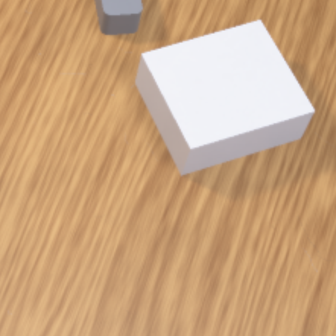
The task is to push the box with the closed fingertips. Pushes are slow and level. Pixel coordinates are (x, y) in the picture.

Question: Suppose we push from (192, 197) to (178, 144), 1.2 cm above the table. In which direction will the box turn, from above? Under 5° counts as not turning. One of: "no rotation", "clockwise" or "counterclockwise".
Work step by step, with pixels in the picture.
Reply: In the picture, it goes mostly up.
The center of mass is at (221, 96).
The push's line passes left of the center of mass.
Pushing up, left of the center of mass, turns it clockwise.
Answer: clockwise
